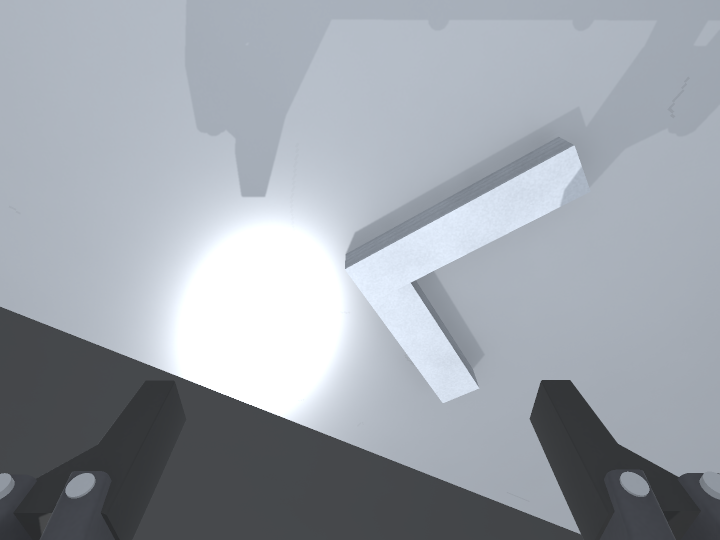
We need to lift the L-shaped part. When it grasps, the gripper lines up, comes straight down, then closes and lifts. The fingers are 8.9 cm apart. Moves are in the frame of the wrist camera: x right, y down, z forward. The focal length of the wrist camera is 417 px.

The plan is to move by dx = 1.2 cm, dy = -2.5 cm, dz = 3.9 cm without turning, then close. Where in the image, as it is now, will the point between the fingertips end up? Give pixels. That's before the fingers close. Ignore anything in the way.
[392, 293]

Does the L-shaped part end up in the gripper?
Yes.

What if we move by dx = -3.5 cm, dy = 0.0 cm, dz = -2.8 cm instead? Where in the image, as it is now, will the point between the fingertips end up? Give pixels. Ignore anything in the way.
[167, 447]

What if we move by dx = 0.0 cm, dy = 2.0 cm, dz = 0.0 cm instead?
[358, 480]

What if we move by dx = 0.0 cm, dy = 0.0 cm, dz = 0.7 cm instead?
[358, 393]

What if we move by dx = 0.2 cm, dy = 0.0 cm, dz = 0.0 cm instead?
[364, 400]

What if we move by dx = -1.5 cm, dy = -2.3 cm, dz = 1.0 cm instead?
[302, 307]

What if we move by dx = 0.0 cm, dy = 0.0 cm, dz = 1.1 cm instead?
[359, 388]

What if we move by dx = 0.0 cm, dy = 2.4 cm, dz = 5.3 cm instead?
[358, 420]

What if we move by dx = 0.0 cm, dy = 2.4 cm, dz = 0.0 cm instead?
[358, 497]
